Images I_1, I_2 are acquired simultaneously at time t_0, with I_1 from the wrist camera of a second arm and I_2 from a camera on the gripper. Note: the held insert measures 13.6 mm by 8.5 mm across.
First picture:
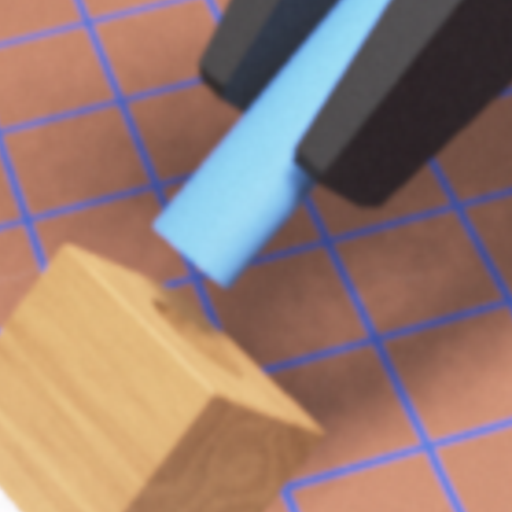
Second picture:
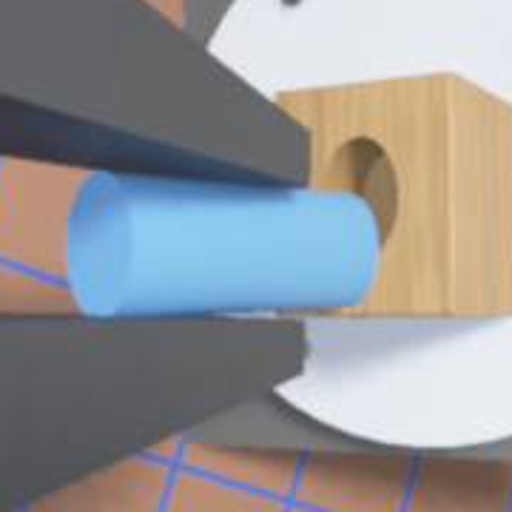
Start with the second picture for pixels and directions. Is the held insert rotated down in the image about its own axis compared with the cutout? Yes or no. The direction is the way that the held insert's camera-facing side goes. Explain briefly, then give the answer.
Across its tip, its midline runs from x=346, y=306 to x=347, y=194
Matched to the cutout, that would run from x=348, y=306 to x=345, y=194
So it's rolled about 3° down in the image
So: Yes
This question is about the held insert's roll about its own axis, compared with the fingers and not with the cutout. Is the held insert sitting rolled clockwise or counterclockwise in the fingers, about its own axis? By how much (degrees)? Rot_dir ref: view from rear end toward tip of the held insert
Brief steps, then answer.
Across its tip, its midline runs from x=346, y=306 to x=347, y=194
Square in the fingers, that would run from x=346, y=306 to x=347, y=194
So it's rolled about 0°
So: 0 deg
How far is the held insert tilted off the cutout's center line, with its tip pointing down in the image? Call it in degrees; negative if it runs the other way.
-4
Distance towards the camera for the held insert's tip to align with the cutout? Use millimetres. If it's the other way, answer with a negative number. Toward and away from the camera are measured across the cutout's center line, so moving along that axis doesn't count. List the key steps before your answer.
The second picture: tip at x=346, y=250, cutout at x=359, y=198
The first picture: tip at x=190, y=257, cutout at x=197, y=338
Let g be the gap along the axis, d the offset away from the second picture's camera, and s the offset downward in the second picture
s ≈ 6.5 mm
In the second picture it looks 0.0 mm out along the axis: 0.42 g + 0.91 d - 0.05 s = 0.0
In the first picture it looks 7.2 mm out along the axis: 0.98 g + 0.13 d + 0.14 s = 7.2
Solving: g = 6.8 mm, d = -2.8 mm
So: -2.8
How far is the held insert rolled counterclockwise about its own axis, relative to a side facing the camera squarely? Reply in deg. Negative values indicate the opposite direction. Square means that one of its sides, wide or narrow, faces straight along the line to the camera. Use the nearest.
1
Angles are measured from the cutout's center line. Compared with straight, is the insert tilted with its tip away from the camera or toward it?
It's tilted with its tip toward the camera.
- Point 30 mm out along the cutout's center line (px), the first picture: x=351, y=134
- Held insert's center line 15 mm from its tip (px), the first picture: x=272, y=160
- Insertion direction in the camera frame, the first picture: [-0.59, 0.78, 0.19]
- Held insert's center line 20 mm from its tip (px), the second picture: x=243, y=248
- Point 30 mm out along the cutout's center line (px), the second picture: x=240, y=171
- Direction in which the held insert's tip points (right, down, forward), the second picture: [0.61, 0.00, 0.79]
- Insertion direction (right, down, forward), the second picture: [0.49, 0.04, 0.87]
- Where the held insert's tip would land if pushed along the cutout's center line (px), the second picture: x=369, y=253
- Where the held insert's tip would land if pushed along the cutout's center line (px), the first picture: x=156, y=302
